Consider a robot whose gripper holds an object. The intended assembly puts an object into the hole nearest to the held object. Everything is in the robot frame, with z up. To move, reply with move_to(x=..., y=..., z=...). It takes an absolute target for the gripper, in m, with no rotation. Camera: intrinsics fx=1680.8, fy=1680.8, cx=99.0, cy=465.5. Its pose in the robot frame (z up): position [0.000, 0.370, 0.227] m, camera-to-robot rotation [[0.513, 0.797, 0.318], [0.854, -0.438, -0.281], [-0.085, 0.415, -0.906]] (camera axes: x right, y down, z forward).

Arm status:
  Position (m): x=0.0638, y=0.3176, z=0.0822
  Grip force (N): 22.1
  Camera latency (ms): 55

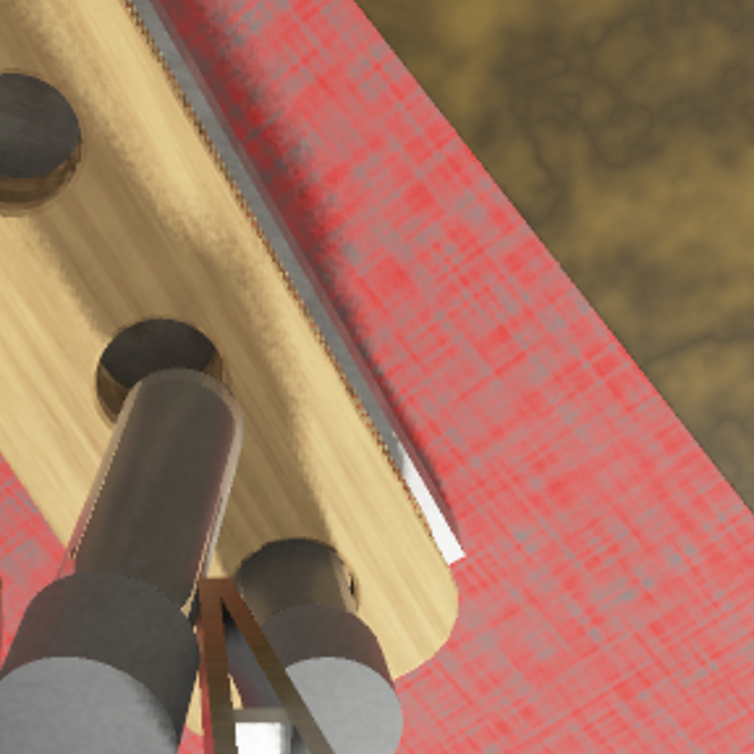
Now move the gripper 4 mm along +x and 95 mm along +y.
move_to(x=0.0678, y=0.4126, z=0.0822)
